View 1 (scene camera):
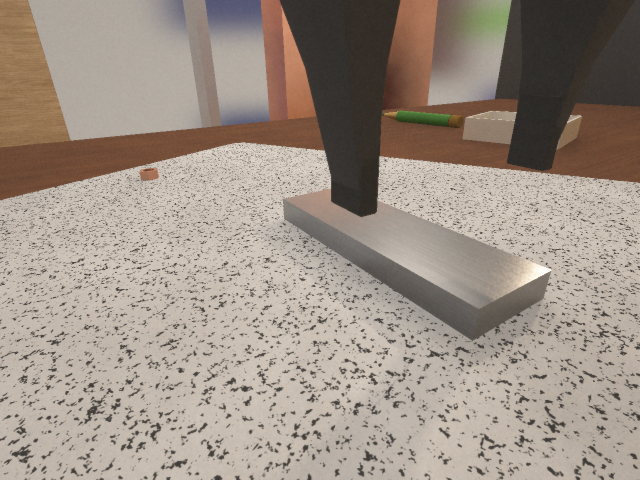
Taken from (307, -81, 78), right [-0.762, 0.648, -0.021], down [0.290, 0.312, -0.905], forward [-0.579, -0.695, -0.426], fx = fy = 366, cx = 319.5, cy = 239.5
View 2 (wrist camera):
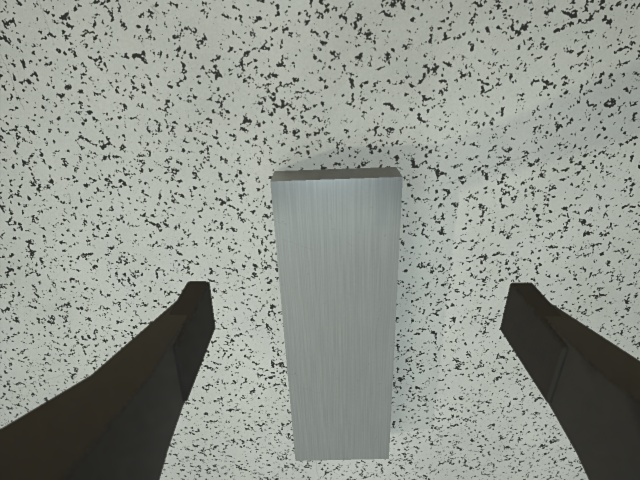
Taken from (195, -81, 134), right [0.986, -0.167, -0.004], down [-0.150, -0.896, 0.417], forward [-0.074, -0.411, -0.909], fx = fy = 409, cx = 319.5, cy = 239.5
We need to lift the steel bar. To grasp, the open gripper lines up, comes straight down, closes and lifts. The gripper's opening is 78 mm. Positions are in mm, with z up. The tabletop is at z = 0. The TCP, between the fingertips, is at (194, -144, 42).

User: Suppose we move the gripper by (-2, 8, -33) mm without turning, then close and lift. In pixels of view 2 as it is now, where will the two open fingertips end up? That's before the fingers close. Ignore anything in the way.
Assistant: (223, 230) and (457, 231)

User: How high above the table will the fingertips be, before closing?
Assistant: 9 mm

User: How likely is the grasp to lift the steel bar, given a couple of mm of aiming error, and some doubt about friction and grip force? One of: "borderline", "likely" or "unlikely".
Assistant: borderline
